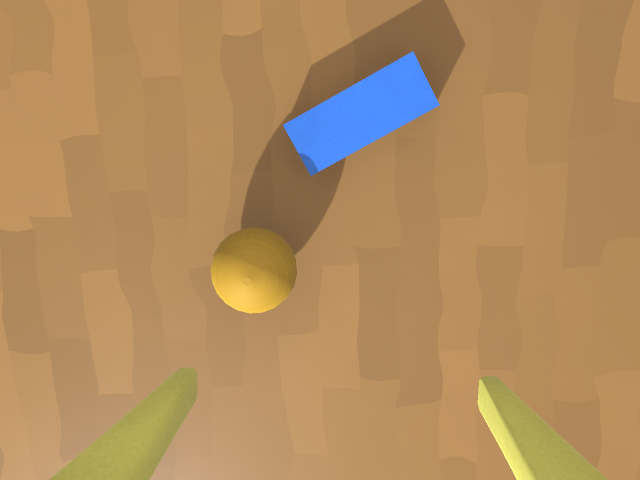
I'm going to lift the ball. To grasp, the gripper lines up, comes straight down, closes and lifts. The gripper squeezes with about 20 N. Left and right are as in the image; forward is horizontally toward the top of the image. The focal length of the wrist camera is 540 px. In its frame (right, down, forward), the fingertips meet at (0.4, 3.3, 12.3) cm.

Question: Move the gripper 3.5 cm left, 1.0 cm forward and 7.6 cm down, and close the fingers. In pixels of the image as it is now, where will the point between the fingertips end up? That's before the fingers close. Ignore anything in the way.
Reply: (242, 262)

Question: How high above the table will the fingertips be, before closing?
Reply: 1.9 cm

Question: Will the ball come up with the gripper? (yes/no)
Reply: yes
